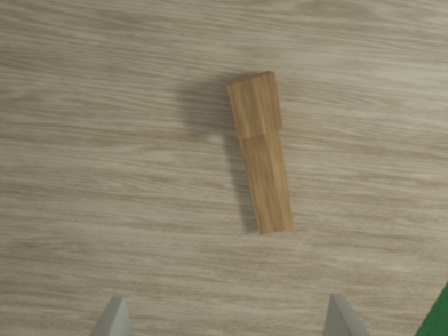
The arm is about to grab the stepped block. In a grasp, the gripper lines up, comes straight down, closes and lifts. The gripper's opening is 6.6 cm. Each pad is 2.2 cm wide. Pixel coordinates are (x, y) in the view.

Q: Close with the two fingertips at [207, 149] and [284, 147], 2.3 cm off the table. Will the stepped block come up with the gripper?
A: No.
